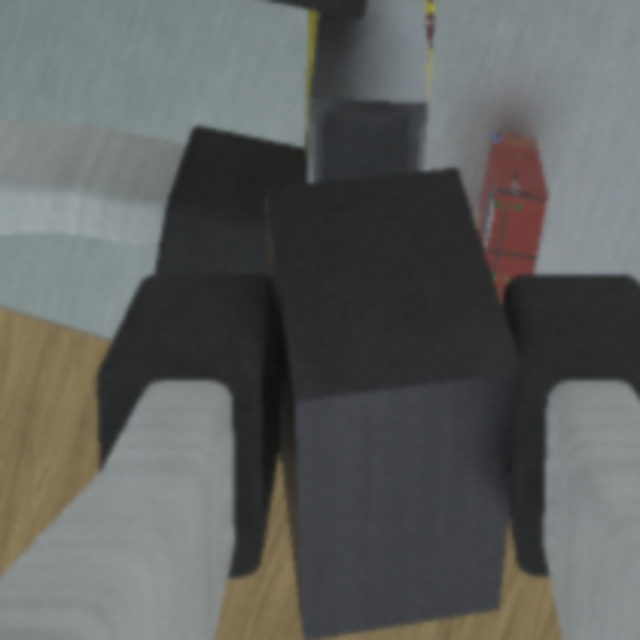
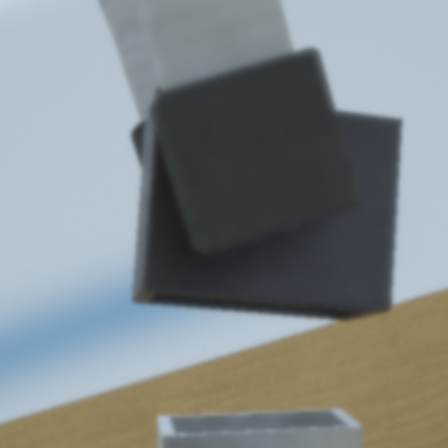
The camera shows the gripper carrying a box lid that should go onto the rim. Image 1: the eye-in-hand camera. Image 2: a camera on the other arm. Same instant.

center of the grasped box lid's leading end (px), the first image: (361, 297)
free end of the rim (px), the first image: (364, 204)
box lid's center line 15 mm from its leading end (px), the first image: (392, 446)
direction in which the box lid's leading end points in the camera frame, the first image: [-0.19, -0.55, 0.81]
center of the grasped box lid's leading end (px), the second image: (255, 307)
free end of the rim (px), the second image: (256, 421)
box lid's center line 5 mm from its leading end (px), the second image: (258, 262)
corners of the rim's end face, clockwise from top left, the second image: (157, 416), (339, 408), (362, 426), (162, 436)
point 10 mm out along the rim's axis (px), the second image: (255, 333)
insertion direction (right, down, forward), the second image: [0.01, 0.99, 0.13]
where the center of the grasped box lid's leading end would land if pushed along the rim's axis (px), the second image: (257, 421)
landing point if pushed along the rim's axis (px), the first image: (364, 204)

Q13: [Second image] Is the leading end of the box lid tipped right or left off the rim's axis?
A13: left

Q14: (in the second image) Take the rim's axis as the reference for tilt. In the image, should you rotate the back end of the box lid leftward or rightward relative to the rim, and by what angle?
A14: Leftward, 4°

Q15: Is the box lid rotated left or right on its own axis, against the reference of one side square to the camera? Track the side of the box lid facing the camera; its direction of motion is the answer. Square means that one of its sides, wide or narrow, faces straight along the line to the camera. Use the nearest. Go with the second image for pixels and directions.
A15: right

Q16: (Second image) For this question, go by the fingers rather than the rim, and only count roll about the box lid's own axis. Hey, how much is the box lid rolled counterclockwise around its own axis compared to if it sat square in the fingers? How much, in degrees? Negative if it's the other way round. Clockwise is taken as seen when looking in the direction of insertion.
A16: -1

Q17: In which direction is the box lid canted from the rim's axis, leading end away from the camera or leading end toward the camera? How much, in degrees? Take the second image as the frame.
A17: 11° toward

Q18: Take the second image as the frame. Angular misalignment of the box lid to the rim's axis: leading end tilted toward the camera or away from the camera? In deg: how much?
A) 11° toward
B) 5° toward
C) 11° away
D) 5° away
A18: A

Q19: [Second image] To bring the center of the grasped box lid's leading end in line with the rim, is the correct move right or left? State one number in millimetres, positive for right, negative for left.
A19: 0.0

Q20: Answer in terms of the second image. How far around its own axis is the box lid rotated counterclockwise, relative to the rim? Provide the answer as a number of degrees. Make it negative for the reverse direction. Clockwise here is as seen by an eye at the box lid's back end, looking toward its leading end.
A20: +2

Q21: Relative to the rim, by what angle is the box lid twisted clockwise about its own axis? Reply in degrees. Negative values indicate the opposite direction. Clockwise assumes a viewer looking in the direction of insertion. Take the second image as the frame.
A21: -2

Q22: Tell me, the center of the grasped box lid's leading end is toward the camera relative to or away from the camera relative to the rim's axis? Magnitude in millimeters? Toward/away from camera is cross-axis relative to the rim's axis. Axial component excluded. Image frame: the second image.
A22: 0.1 mm away

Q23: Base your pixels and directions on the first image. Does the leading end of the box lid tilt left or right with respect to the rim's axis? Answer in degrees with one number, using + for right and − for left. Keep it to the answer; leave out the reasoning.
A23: -10

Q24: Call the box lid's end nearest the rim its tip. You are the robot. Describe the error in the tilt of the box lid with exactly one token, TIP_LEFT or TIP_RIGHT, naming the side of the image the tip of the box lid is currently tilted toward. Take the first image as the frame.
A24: TIP_LEFT

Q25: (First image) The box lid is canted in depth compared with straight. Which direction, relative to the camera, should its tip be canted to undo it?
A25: Away from the camera
